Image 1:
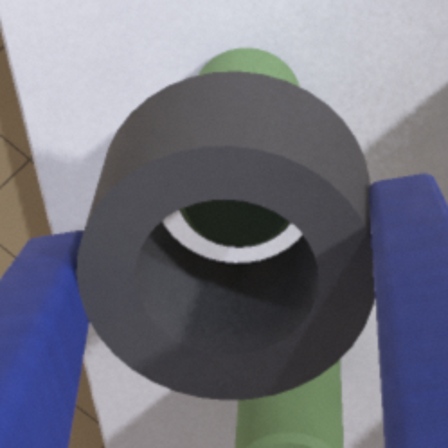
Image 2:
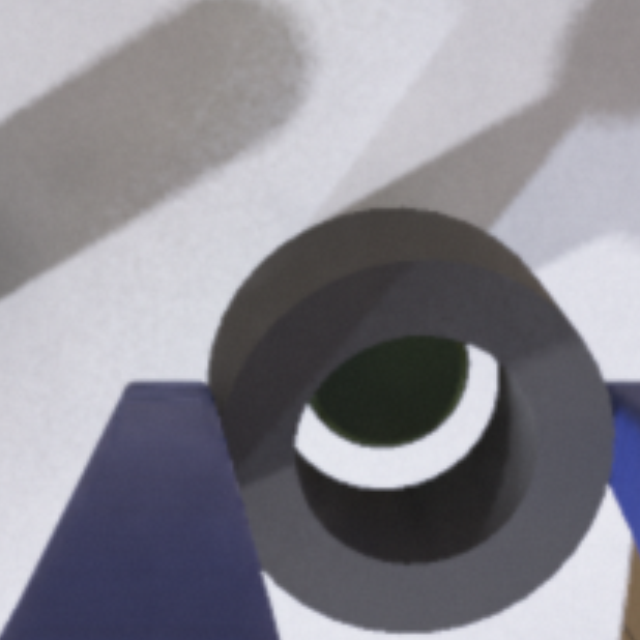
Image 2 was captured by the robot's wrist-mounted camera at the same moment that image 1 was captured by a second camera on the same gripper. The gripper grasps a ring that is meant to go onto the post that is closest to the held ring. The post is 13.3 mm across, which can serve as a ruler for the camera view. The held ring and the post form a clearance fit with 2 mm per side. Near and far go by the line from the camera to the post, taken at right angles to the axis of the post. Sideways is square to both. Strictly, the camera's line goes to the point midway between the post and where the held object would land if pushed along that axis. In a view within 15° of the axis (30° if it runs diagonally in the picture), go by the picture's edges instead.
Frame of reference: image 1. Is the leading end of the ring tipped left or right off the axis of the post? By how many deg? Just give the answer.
0 degrees
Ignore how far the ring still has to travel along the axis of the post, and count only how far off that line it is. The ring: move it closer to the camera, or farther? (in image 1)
Farther
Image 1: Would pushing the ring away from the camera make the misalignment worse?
No
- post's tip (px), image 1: x=238, y=198
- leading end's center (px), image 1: x=236, y=192
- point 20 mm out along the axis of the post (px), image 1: x=228, y=306
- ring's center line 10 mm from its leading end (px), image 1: x=230, y=242
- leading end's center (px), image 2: x=386, y=383
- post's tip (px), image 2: x=386, y=372
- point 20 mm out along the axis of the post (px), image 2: x=421, y=455
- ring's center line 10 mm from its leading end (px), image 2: x=403, y=423
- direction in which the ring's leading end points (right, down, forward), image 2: [0.00, -0.31, 0.95]
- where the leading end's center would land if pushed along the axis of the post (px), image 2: x=386, y=382
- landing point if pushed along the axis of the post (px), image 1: x=236, y=191
